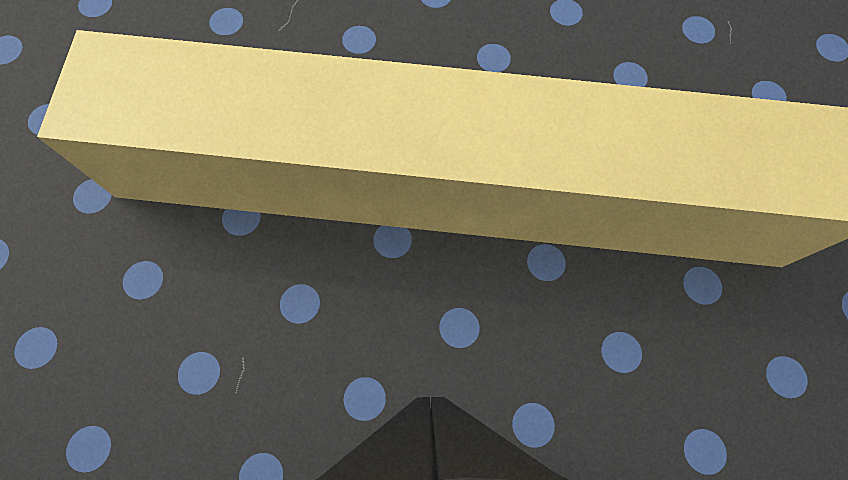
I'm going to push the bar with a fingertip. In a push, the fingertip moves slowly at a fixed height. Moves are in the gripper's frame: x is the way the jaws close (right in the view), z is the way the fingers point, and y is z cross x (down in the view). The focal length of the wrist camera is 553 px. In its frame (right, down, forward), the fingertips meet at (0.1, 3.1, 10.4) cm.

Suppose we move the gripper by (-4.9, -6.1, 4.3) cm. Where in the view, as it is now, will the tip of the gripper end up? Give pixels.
(210, 70)

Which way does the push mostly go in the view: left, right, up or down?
up

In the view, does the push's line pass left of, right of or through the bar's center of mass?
Left of it

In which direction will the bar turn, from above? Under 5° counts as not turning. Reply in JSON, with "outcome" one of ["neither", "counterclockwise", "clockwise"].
{"outcome": "clockwise"}
